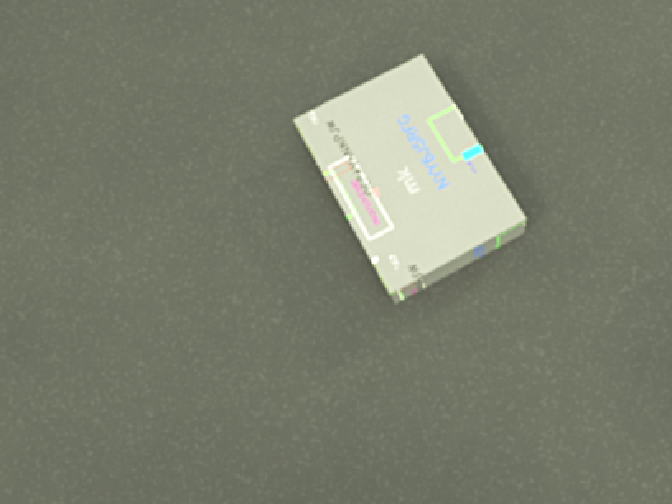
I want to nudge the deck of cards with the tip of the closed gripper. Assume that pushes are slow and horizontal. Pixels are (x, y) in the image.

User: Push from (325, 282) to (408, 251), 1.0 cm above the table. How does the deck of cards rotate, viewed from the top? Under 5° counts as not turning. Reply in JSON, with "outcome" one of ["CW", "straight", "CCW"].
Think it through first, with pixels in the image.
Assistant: In the image, it goes mostly right.
The center of mass is at (409, 176).
The push's line passes below the center of mass.
Pushing right, below the center of mass, turns it counterclockwise.
Answer: {"outcome": "CCW"}
